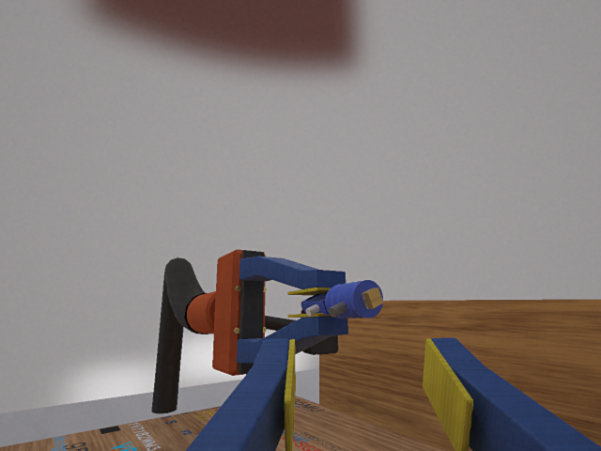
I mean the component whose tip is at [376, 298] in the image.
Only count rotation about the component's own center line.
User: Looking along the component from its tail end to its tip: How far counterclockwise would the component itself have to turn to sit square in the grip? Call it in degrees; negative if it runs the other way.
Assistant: 21

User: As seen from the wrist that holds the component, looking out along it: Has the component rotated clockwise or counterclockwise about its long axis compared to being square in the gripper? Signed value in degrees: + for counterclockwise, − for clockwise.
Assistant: -21

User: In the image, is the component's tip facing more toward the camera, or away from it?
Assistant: Toward
